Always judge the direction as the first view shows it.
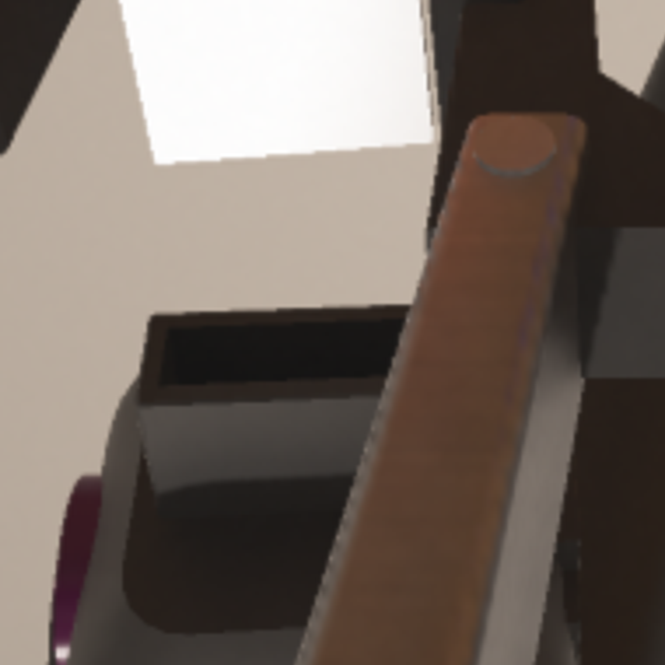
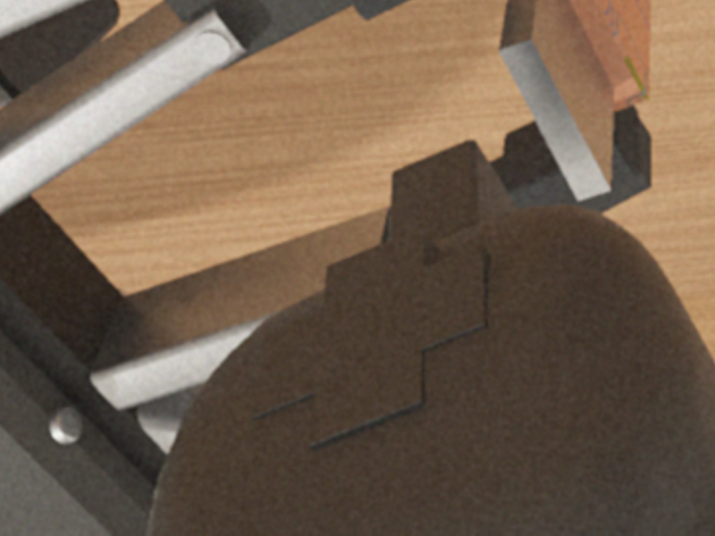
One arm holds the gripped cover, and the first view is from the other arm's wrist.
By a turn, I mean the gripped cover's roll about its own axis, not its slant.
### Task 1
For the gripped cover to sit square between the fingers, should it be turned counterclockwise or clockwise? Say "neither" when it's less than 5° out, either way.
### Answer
counterclockwise

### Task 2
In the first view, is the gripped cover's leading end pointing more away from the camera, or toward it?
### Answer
toward
